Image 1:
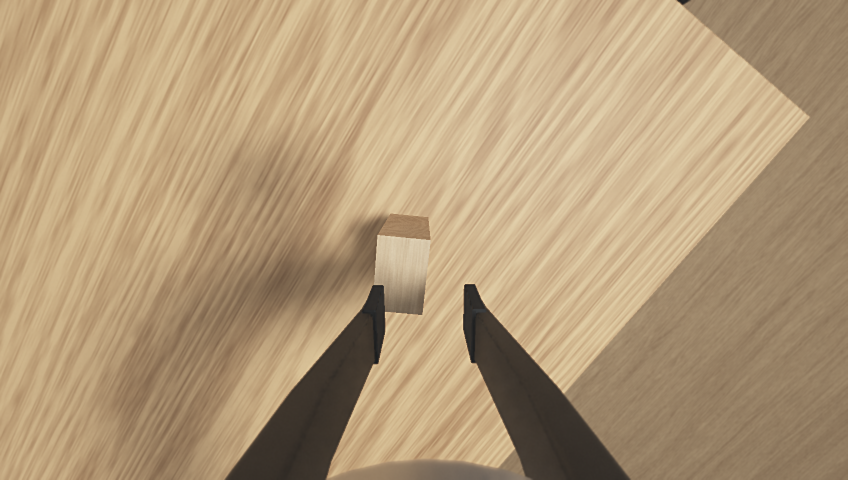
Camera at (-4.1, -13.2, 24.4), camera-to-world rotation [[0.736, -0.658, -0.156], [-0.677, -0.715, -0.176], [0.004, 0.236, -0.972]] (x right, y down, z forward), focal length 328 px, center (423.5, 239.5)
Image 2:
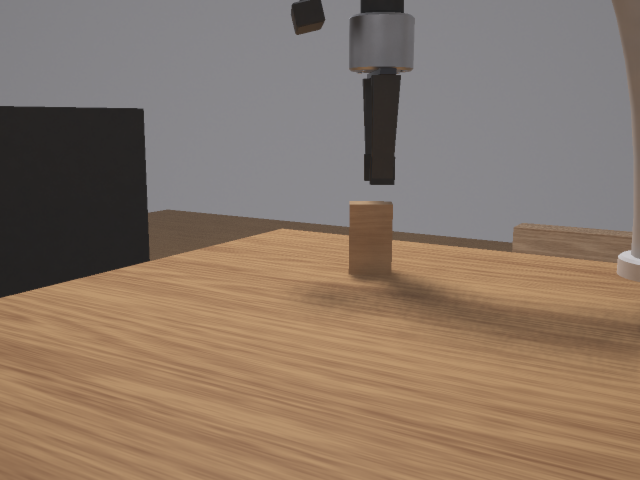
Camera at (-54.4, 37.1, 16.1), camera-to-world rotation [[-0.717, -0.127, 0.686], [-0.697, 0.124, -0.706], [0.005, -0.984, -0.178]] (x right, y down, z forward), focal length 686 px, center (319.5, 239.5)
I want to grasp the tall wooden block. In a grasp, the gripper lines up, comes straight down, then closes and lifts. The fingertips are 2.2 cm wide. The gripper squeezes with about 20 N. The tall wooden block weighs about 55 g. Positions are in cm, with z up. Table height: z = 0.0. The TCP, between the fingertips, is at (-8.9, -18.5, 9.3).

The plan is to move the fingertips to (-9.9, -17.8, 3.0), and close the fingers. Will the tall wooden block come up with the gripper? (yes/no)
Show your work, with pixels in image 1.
Open fingertips: (377, 271) and (434, 270)
Their height above the table: 3.0 cm
Way in: clear.
The fingers overlap it by 4.3 cm from their tips.
Width at the pads: 2.9 cm
Once gripped, the pads press on it head-on.
Weight: about 55 g
Center of mass: (404, 257), 1.4 cm horizontally from the middle of where it's gripped
The pads can hold that.
Answer: yes
